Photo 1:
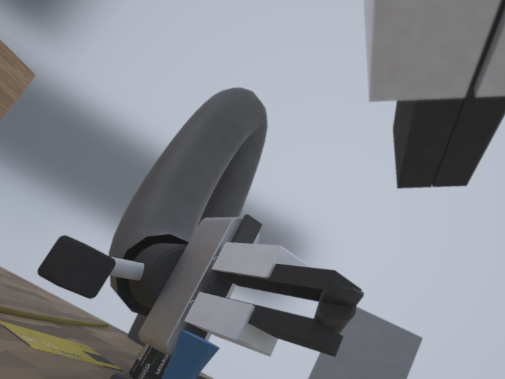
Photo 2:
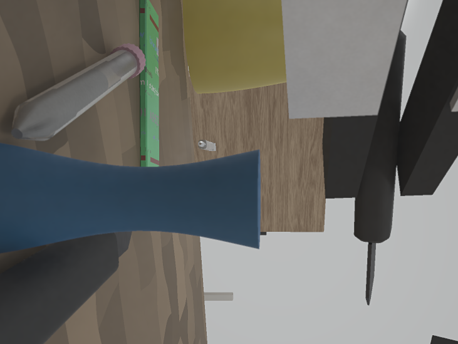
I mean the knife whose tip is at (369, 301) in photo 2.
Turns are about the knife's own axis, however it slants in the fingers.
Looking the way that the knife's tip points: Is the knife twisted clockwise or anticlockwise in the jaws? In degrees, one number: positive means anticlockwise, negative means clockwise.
-17
